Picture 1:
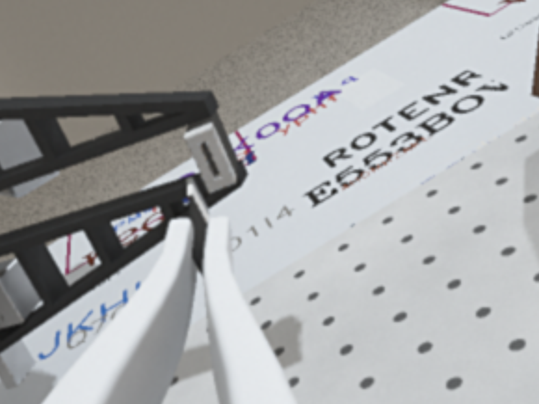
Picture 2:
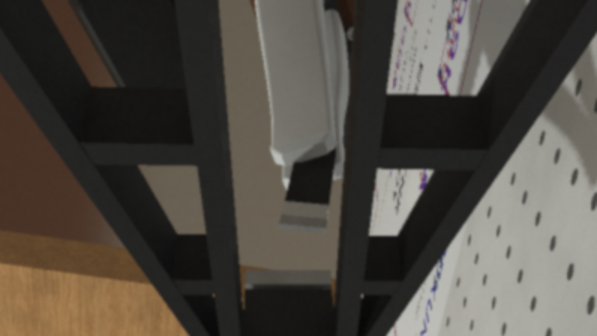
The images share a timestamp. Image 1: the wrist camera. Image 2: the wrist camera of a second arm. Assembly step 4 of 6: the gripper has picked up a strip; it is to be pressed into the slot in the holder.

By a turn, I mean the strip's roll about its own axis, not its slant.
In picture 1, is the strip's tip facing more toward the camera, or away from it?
away

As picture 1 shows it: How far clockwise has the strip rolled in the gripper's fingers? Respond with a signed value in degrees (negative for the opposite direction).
-21
